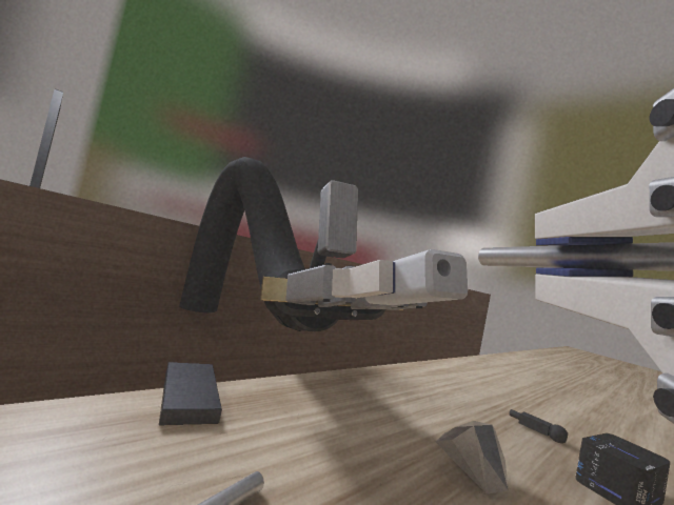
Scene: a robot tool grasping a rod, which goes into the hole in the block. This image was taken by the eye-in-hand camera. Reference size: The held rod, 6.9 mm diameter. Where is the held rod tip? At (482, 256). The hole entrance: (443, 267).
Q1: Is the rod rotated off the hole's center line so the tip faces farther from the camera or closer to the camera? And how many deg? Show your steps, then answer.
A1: If it were straight, the rod would be seen about 49° from end-on
It's seen about 53° from end-on
Its tail end leans 53 - 49 = 4° farther from the camera, so its tip points closer to the camera
=> Closer, 4 degrees
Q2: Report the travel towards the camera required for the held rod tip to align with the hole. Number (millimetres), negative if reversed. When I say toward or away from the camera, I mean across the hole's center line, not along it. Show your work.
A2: Tip at (482, 256), hole at (443, 267)
Gap along the axis ≈ 26.1 mm
Pushed straight in, it lands at (436, 267)
Its miss has a component of 6.8 px closer to the camera
Scale that way ≈ 1.69 px/mm
Offset = 6.8 / 1.69 = 4.0 mm
=> -4.0
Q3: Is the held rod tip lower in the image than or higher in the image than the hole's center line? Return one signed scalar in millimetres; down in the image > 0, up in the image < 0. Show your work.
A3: Tip at (482, 256), hole at (443, 267)
Gap along the axis ≈ 26.1 mm
Pushed straight in, it lands at (436, 267)
Its miss has a component of 1.9 px up in the image
Scale that way ≈ 2.19 px/mm
Offset = 1.9 / 2.19 = 0.9 mm
=> -0.9
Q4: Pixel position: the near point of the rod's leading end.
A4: (478, 257)
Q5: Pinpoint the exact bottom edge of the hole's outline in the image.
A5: (446, 276)
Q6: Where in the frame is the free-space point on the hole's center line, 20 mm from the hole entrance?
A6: (478, 260)
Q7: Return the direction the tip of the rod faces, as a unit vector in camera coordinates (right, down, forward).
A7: [-0.48, 0.01, 0.88]
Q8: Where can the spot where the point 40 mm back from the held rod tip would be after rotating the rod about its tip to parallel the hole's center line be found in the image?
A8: (601, 229)
